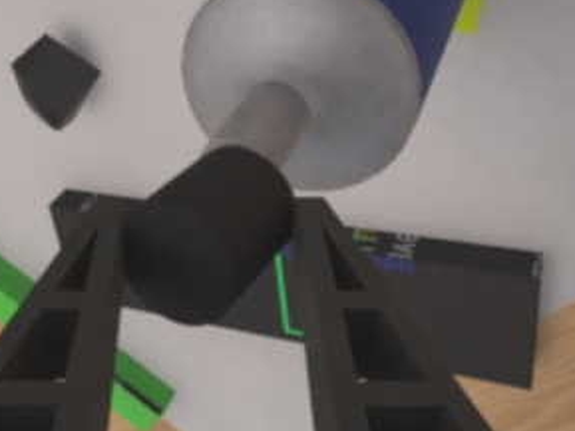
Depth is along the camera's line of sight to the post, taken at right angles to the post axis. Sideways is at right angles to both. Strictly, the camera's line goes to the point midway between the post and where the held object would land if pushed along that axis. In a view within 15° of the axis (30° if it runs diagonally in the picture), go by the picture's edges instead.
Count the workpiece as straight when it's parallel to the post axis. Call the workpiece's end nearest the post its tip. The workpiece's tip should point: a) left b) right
a

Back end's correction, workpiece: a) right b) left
a

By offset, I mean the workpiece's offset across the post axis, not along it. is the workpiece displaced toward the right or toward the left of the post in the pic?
toward the right

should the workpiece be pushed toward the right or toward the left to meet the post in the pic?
toward the left

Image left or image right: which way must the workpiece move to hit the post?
Image left

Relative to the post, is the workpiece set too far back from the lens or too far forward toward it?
Too far forward toward the lens, 3.4 mm.

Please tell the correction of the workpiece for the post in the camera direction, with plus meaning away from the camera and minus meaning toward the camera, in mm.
+3.4 mm

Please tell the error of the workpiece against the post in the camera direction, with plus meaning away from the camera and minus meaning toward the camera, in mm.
-3.4 mm

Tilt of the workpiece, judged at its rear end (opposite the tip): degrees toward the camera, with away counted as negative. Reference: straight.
3.8°

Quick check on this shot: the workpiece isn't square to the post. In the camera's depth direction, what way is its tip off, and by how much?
Away from the camera, 3.8°

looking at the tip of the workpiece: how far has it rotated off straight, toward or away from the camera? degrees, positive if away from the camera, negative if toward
+3.8°
